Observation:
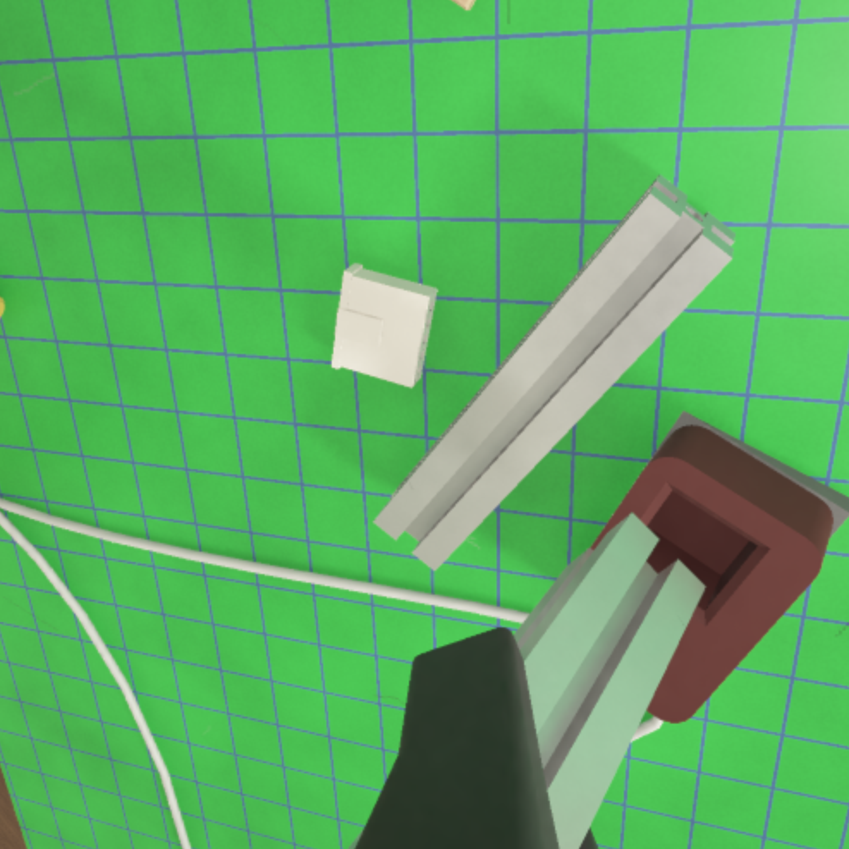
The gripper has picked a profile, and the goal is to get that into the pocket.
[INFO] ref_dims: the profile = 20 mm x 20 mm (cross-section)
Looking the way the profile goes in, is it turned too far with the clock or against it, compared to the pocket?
With it

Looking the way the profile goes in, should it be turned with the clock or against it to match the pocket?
Against it

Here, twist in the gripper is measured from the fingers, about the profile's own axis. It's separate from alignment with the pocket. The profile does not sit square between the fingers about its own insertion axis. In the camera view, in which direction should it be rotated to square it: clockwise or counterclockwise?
Clockwise

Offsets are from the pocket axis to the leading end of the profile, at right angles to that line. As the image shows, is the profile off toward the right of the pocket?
No
